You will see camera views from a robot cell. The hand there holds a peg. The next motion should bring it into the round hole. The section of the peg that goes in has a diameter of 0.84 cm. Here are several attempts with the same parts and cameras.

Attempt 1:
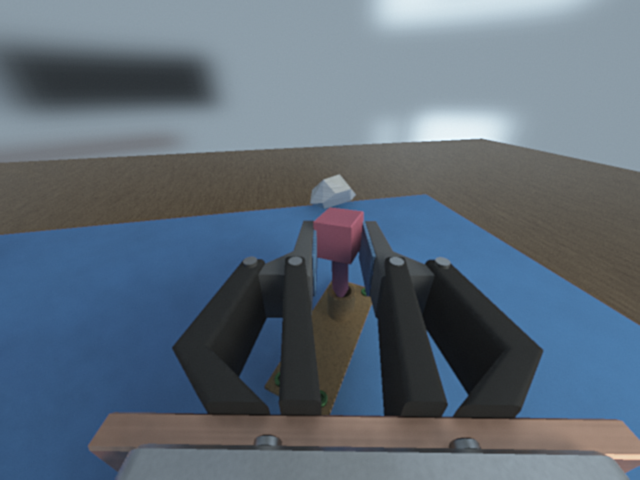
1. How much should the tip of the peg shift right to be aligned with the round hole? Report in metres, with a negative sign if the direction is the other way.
+0.0004
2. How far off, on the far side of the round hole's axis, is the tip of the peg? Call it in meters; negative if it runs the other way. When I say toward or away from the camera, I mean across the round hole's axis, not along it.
-0.0037
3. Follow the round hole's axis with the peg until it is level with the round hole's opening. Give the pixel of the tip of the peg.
(340, 295)
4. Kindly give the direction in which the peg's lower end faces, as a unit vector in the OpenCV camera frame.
[0.05, 0.87, 0.48]

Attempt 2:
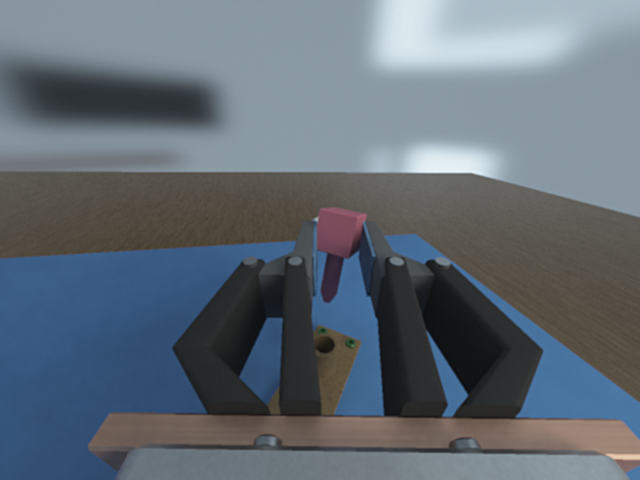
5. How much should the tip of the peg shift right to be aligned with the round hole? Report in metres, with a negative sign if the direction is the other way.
+0.0004
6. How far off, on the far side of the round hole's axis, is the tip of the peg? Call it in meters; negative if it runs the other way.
+0.0048
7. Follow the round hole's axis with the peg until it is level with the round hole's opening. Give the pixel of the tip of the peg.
(324, 336)
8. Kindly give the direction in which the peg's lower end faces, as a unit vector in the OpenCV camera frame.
[-0.17, 0.96, 0.24]

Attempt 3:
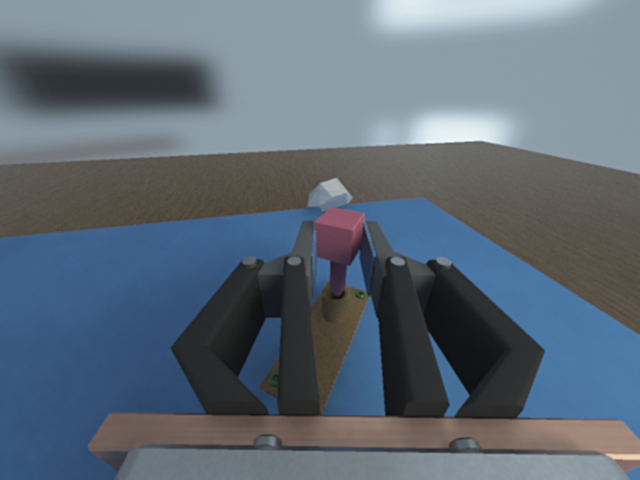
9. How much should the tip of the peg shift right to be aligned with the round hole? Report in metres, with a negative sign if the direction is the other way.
-0.0009
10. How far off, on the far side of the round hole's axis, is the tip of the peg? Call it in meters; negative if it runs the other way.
-0.0039
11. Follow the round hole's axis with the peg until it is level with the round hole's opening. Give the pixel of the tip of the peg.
(337, 297)
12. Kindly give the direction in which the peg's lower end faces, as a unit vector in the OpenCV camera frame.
[0.01, 0.85, 0.52]

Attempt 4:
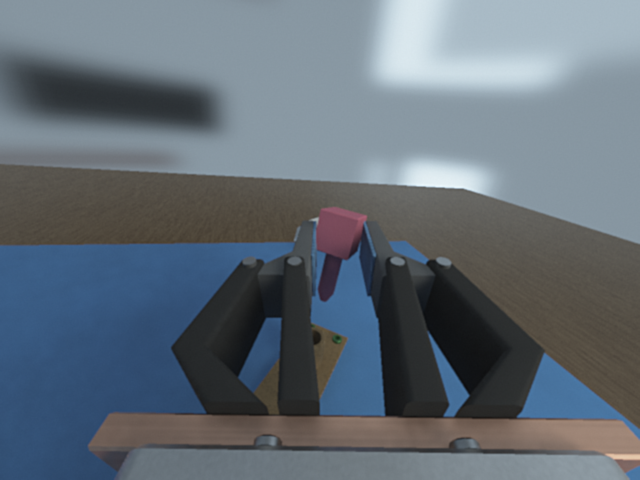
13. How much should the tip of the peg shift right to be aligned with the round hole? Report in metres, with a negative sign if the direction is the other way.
-0.0040
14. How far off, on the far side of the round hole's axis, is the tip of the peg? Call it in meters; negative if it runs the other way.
+0.0004
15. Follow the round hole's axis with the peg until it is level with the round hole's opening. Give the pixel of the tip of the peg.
(318, 337)
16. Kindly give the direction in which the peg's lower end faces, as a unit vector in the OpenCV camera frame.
[-0.21, 0.94, 0.27]

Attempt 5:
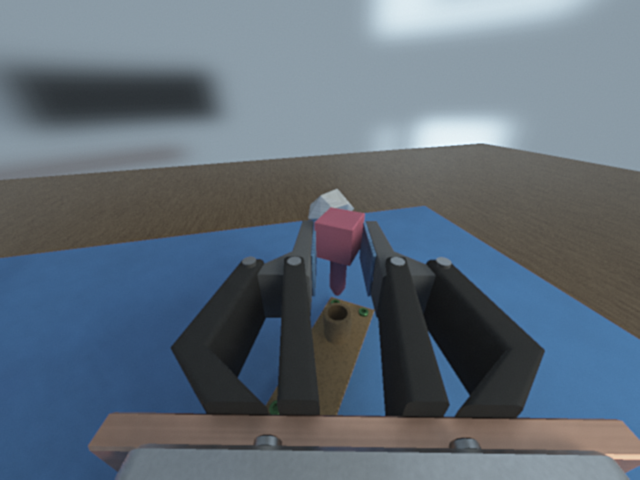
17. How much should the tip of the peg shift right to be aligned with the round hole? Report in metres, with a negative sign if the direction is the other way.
+0.0002
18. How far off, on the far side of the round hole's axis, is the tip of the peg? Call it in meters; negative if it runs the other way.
+0.0048
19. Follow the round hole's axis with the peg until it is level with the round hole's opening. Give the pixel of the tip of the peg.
(337, 305)
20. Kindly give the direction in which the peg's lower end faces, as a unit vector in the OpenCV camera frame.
[0.01, 0.85, 0.53]

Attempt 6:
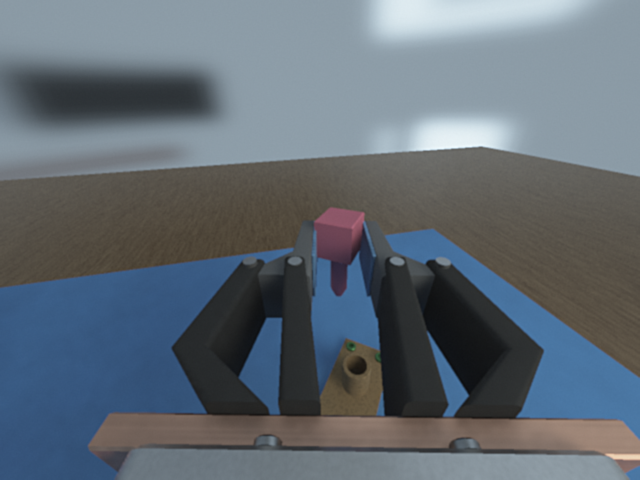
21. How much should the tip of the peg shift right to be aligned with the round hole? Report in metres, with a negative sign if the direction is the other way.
+0.0113
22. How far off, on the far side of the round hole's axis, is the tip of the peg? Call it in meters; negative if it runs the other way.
+0.0173
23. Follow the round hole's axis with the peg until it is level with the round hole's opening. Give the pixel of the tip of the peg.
(337, 335)
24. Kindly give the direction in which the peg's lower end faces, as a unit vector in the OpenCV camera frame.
[0.03, 0.87, 0.50]

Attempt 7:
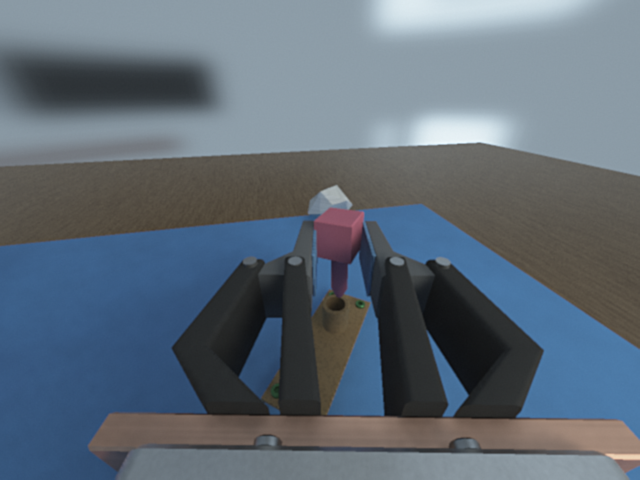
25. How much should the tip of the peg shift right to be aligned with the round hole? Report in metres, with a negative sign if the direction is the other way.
-0.0017
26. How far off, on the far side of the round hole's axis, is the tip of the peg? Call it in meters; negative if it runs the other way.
-0.0040
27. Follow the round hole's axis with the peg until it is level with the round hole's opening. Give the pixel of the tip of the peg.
(338, 309)
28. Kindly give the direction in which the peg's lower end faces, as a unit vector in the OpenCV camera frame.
[0.03, 0.88, 0.48]

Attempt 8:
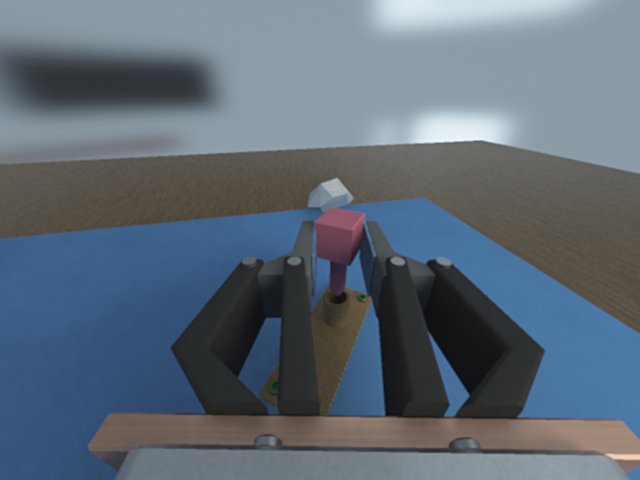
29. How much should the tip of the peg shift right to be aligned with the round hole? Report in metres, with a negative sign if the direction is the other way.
0.0000
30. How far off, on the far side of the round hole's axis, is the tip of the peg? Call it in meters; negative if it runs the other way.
0.0000
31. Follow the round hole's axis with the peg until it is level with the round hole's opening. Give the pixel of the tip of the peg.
(337, 296)
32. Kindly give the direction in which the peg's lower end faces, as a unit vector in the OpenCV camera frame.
[0.01, 0.85, 0.53]
